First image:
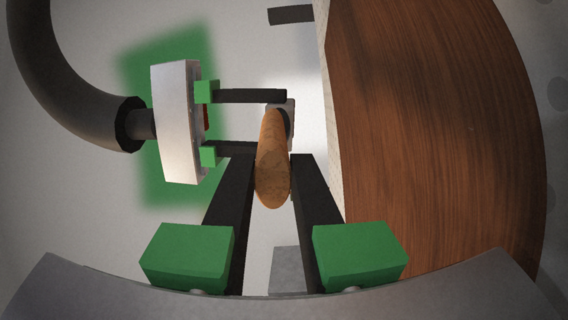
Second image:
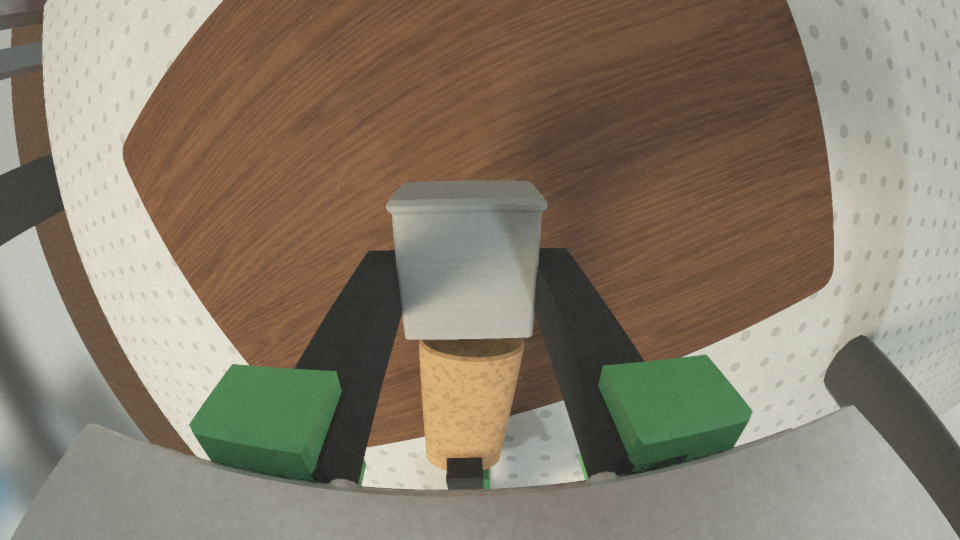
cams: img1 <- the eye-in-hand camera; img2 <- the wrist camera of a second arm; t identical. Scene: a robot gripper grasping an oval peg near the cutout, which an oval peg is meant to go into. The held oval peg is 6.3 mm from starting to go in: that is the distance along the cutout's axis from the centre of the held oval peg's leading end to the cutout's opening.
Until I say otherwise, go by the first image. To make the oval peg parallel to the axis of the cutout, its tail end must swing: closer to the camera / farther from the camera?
Closer
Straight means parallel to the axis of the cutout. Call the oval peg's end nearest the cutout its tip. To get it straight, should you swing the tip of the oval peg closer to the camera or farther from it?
farther
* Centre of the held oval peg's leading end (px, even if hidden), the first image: (272, 129)
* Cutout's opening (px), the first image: (278, 128)
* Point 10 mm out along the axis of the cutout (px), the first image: (278, 131)
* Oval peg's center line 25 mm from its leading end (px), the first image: (272, 138)
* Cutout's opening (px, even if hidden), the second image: (468, 318)
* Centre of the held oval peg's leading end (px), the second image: (472, 339)
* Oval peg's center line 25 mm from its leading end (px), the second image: (468, 382)
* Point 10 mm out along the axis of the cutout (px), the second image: (468, 339)
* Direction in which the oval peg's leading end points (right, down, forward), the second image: [0.09, -0.84, -0.53]
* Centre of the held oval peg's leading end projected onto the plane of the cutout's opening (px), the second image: (471, 326)
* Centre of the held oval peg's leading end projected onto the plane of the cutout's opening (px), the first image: (273, 127)
